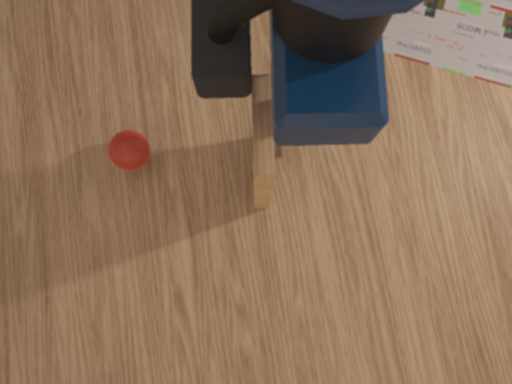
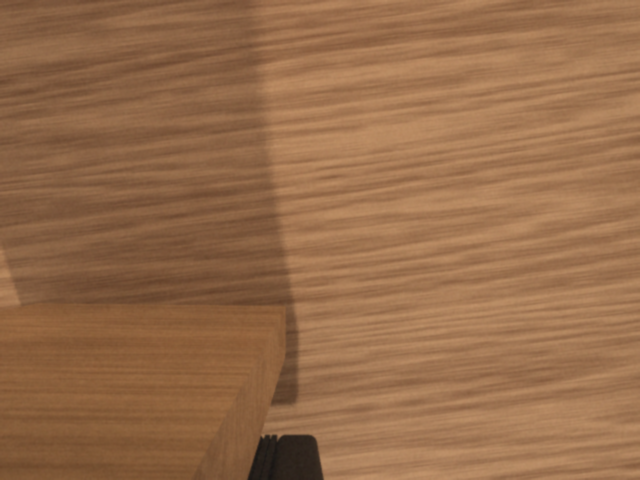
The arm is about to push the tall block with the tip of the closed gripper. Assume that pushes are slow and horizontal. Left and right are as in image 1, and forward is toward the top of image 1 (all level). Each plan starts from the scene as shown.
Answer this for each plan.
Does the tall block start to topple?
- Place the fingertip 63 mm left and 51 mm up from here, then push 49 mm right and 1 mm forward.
Yes.
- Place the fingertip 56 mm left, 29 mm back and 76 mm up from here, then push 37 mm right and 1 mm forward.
Yes.
